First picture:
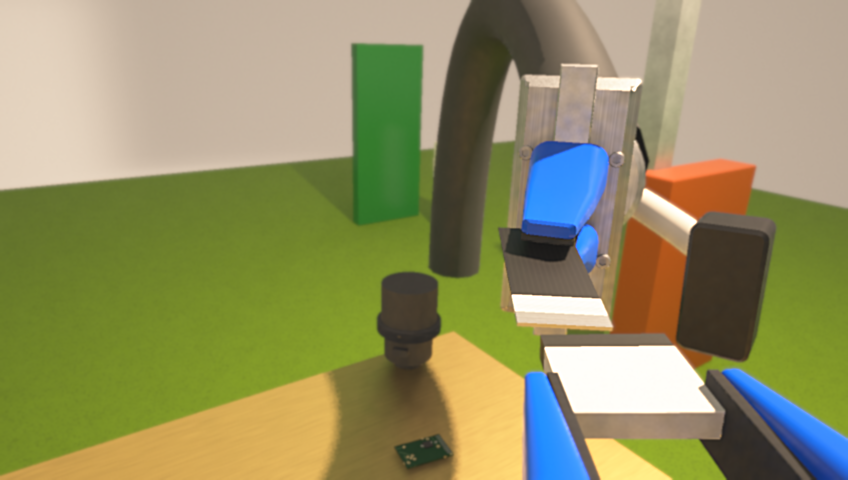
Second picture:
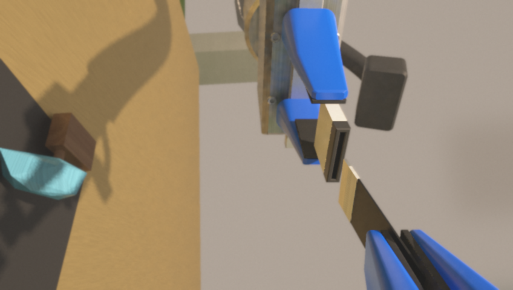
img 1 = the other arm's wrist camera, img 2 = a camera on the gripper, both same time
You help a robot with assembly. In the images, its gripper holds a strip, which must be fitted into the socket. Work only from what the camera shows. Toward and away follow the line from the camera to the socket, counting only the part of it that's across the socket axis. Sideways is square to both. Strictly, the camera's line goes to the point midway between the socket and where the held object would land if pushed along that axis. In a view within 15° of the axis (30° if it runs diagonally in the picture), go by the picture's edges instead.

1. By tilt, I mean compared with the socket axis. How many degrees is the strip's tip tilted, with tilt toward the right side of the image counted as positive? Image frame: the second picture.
-8°
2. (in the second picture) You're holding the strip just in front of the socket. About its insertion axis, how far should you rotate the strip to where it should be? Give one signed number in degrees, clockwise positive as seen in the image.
+4°
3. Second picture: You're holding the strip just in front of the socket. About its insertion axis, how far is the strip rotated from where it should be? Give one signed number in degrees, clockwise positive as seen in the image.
-4°
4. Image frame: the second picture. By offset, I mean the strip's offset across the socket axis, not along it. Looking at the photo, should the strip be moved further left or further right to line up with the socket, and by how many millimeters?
Further right, 1.6 mm
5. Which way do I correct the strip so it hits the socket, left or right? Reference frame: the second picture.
right
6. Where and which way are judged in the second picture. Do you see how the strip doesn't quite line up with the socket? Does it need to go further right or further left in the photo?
It needs to go further right.
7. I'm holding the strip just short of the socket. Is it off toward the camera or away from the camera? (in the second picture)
It's off away from the camera.
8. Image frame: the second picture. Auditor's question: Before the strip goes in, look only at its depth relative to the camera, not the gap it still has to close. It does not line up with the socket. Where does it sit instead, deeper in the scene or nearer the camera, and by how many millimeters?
Deeper in the scene, 5.2 mm
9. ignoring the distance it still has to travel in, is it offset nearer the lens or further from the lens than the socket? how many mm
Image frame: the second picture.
further from the lens, 5.2 mm
